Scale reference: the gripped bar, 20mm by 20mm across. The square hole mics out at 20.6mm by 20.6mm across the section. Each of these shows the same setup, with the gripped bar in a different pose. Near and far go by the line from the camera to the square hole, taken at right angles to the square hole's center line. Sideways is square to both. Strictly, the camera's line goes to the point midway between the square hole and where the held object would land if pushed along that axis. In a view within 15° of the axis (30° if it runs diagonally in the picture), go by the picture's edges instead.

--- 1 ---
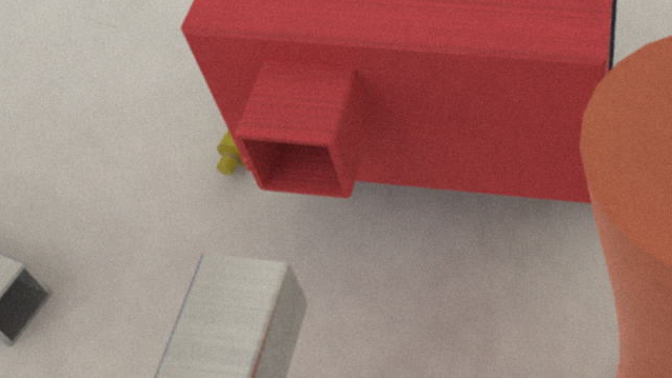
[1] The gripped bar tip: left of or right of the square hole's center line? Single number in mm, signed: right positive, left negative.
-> 0.0
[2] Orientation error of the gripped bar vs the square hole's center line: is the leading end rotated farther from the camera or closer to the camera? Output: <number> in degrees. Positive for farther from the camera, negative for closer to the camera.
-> 0
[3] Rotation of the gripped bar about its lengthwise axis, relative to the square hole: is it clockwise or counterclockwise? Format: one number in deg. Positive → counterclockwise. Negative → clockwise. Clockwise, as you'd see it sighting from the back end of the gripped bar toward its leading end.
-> 0
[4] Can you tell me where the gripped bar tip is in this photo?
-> [256, 280]
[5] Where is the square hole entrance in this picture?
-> [294, 167]
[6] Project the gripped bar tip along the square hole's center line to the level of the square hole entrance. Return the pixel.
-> [294, 167]
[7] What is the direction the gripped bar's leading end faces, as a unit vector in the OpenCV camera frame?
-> [0.14, -0.78, 0.61]
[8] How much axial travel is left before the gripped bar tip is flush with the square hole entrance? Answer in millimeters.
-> 29.9 mm

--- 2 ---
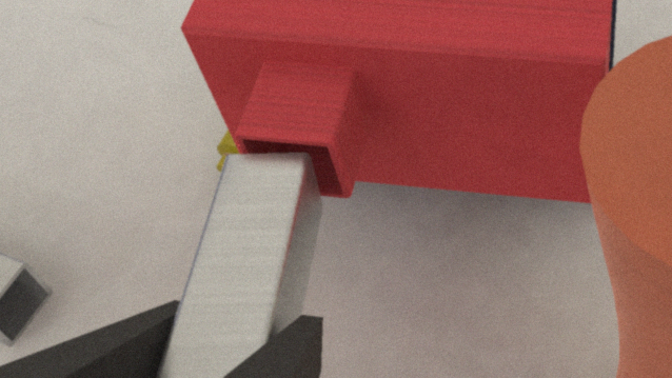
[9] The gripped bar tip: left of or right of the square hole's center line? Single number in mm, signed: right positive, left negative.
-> -3.0
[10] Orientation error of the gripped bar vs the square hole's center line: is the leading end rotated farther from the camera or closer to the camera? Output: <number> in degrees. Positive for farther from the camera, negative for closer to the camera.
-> 12
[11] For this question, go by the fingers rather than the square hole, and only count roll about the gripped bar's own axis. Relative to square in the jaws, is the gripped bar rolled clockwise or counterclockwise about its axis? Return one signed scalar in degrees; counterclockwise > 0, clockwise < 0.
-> 1
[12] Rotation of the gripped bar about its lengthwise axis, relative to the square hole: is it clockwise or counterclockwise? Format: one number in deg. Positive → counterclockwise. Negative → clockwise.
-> 0
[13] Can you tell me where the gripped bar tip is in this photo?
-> [275, 182]
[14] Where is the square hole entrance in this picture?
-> [294, 167]
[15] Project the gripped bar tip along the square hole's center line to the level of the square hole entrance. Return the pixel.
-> [279, 170]
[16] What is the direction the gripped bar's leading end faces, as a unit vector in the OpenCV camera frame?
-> [0.01, -0.66, 0.75]
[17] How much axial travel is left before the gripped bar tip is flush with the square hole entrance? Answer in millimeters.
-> 3.6 mm

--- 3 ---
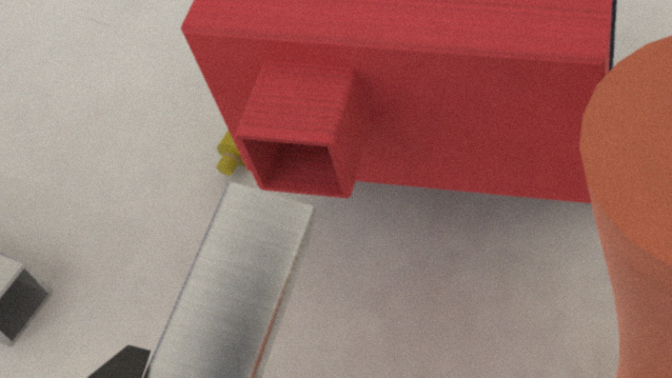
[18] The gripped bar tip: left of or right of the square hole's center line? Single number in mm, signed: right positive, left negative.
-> -1.9
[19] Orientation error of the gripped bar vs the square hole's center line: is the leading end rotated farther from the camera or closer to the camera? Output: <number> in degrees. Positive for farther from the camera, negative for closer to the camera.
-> -3
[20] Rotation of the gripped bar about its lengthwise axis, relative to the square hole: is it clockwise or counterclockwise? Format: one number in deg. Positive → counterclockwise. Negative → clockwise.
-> -18
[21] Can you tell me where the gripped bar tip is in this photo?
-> [269, 213]
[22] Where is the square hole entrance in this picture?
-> [294, 167]
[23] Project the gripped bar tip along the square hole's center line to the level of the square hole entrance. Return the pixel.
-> [289, 157]
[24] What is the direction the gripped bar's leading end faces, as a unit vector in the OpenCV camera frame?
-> [0.19, -0.79, 0.58]
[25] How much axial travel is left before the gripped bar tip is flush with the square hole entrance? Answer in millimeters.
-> 15.6 mm

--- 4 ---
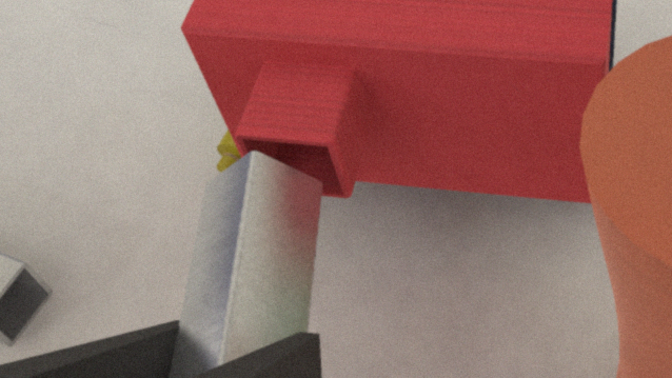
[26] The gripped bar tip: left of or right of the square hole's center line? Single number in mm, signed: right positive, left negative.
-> -5.3
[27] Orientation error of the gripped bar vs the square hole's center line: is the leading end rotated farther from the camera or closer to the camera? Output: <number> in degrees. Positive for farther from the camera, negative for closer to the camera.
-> 4
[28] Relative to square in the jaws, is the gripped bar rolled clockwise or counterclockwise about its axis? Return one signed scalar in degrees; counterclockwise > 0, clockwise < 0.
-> 27
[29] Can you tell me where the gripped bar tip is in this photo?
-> [264, 184]
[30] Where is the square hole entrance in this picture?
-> [294, 167]
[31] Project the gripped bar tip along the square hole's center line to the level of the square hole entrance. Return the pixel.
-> [273, 160]
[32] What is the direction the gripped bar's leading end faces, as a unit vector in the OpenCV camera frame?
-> [-0.04, -0.78, 0.63]
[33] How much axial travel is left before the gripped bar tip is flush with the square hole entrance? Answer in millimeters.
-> 6.9 mm

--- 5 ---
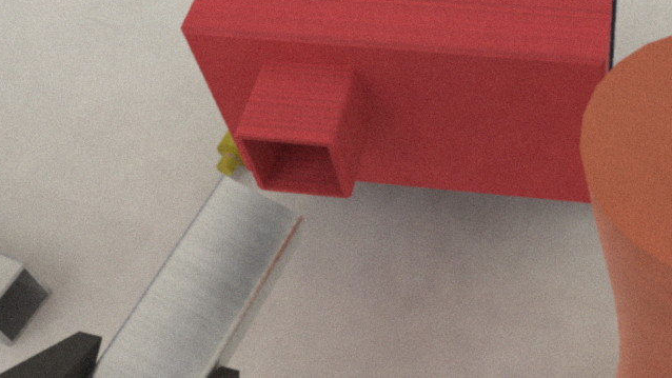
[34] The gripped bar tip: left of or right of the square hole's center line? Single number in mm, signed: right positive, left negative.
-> -3.6
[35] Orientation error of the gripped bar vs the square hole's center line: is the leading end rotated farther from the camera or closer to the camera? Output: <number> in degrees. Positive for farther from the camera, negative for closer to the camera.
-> -11
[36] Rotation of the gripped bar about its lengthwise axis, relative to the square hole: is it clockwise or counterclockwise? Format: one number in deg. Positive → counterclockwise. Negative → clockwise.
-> -19
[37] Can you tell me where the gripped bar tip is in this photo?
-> [263, 210]
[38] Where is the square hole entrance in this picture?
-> [294, 167]
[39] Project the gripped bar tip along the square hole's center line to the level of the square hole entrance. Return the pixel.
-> [283, 153]
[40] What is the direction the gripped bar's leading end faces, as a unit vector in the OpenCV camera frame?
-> [0.41, -0.78, 0.48]
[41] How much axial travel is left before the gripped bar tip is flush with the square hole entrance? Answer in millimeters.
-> 15.7 mm

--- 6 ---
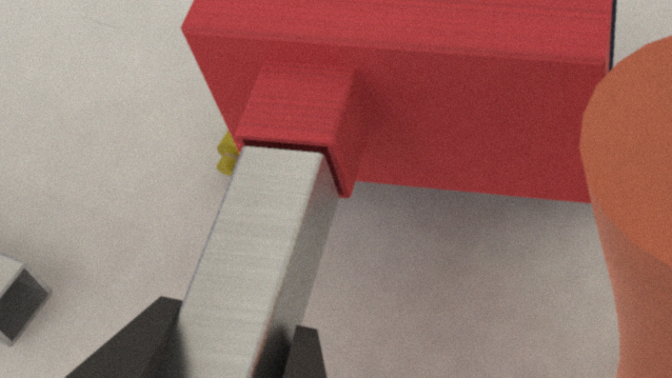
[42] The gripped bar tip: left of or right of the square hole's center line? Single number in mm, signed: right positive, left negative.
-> -0.1
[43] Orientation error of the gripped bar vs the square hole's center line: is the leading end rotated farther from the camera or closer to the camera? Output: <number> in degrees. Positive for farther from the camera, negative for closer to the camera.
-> 0
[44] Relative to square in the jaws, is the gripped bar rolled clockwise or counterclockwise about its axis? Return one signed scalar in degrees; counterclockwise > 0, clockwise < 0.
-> 19
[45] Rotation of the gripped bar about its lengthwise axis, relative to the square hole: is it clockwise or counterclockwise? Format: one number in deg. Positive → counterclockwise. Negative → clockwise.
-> 0
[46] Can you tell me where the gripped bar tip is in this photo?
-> [291, 173]
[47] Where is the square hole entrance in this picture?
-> [294, 167]
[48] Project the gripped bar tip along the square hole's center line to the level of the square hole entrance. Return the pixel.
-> [293, 167]
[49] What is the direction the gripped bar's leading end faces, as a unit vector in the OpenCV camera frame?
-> [0.14, -0.78, 0.61]
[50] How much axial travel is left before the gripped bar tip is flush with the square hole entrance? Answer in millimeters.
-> 1.8 mm

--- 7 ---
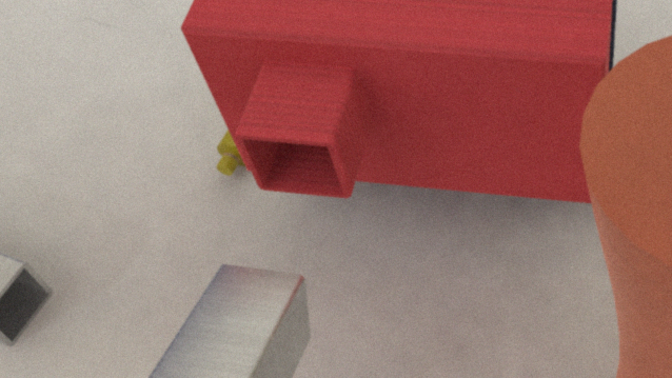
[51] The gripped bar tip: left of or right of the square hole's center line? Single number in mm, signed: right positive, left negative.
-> 3.6
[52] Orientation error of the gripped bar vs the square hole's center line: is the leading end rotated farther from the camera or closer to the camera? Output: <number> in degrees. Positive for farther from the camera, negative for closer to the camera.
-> 21
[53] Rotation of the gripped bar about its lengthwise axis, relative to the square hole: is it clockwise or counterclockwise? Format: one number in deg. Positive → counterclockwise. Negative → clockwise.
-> -2
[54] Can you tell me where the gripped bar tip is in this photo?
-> [265, 303]
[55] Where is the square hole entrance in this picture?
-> [294, 167]
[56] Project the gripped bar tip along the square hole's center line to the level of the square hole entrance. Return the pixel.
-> [303, 189]
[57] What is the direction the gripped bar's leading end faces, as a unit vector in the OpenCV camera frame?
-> [0.15, -0.48, 0.86]
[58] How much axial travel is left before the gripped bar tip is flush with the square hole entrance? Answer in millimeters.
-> 30.8 mm

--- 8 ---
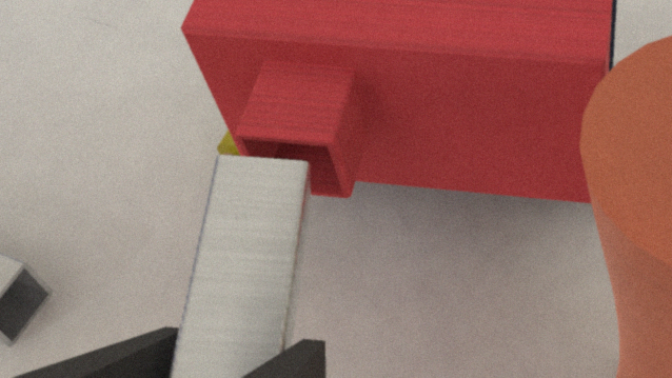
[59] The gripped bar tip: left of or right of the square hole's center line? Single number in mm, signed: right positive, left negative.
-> -5.1
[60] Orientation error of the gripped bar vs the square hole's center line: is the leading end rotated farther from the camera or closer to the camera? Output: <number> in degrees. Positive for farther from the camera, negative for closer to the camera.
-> 4
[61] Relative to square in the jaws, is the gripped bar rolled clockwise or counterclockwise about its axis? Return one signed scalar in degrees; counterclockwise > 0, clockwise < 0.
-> -18
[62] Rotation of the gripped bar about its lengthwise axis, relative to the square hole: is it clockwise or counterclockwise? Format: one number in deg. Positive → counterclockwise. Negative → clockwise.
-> -12
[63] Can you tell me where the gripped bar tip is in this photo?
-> [264, 183]
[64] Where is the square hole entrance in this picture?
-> [294, 167]
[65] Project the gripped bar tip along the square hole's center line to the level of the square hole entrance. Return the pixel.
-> [279, 141]
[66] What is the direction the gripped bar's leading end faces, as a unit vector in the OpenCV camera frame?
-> [-0.02, -0.78, 0.63]
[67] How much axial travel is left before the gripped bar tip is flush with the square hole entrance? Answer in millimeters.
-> 11.5 mm
